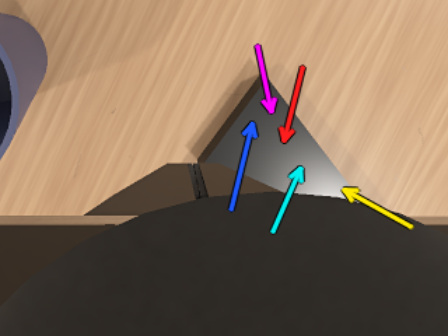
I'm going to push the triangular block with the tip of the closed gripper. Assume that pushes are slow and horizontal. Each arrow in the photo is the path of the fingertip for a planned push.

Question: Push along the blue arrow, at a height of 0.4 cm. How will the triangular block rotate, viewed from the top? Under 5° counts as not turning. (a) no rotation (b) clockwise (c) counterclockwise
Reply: b
